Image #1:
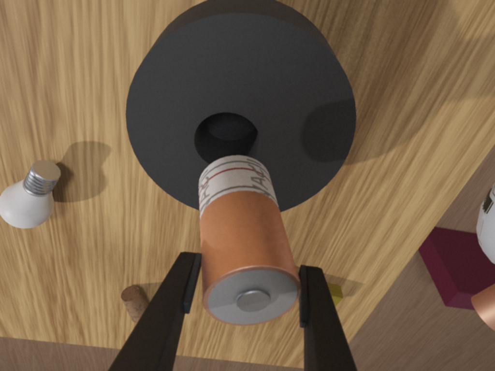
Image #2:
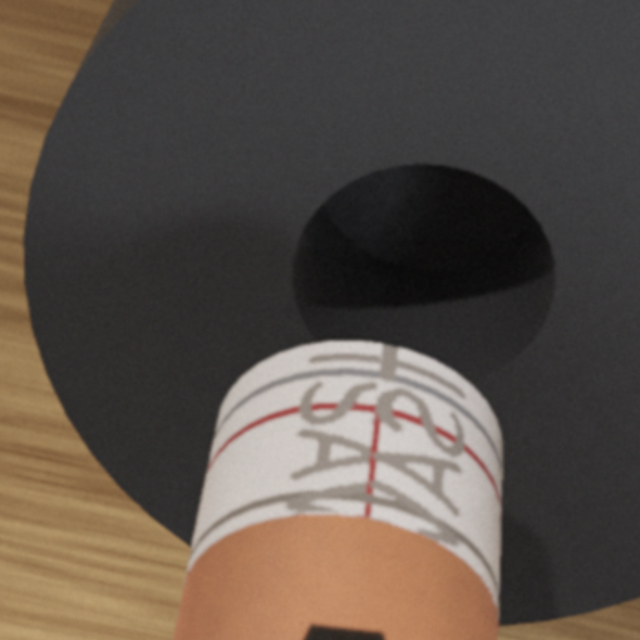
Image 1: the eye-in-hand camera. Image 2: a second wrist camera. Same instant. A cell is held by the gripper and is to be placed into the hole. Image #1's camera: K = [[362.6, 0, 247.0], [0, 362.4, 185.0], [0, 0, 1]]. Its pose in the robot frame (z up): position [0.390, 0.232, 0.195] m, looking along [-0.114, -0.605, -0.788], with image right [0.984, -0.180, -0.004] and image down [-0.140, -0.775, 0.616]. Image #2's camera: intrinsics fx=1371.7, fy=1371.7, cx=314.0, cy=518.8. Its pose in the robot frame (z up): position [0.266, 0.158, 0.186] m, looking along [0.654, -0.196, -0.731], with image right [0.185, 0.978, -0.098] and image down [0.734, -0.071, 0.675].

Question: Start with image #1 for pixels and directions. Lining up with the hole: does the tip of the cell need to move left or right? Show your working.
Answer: Tip at (234, 184), hole at (227, 142)
Gap along the axis ≈ 27.4 mm
Pushed straight in, it lands at (236, 152)
Its miss has a component of 9.9 px right
Scale that way ≈ 1.95 px/mm
Offset = 9.9 / 1.95 = 5.1 mm
So: left

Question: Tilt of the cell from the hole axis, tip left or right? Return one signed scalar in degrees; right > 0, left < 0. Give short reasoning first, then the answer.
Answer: Tip at (234, 184)
50 mm back along its center line: (248, 272)
If it were straight, that would be at (230, 272)
The difference has a component of 18.4 px right
At about 2.84 px/mm, that's 18.4 / 2.84 = 6.5 mm
Its tail end leans asin(6.5 / 50) = 7° that way, so its tip points left
So: -7

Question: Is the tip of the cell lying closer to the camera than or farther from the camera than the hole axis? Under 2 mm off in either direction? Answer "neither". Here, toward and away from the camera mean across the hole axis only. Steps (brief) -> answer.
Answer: Image #1: tip at (234, 184), hole at (227, 142)
Image #2: tip at (358, 444), hole at (422, 283)
Let g be the gap along the axis, d the offset away from image #1's camera, and s the offset to the right in image #1
s ≈ 5.1 mm
In image #1 it looks 19.0 mm out along the axis: 0.52 g + 0.85 d - 0.02 s = 19.0
In image #2 it looks -6.0 mm across the axis (right is positive): -1.0 d - 0.07 s = -6.0
Solving: g = 27.5 mm, d = 5.6 mm
So: farther
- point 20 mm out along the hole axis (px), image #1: (225, 164)
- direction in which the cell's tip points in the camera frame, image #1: [-0.13, -0.62, 0.78]
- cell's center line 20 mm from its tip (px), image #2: (342, 581)
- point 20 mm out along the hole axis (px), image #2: (415, 377)
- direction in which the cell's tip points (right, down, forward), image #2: [0.10, -0.76, 0.64]
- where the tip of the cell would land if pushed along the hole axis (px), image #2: (374, 311)
